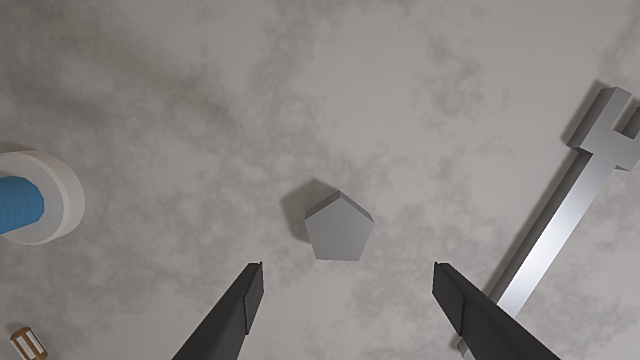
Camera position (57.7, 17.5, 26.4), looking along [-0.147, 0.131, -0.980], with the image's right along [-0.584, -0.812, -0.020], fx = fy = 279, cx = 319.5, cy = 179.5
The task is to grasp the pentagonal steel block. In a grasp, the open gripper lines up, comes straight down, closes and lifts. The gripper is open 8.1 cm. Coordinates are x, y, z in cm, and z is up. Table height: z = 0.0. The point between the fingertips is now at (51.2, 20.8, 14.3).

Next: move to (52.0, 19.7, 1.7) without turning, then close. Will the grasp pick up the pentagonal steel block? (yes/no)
no

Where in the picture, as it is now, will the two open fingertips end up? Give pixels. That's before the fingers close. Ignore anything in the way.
(298, 190) and (387, 190)

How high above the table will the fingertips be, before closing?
1.7 cm

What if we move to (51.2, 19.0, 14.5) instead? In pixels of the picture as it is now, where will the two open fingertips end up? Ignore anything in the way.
(292, 260) and (469, 260)

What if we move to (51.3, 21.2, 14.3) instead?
(255, 280) and (424, 281)
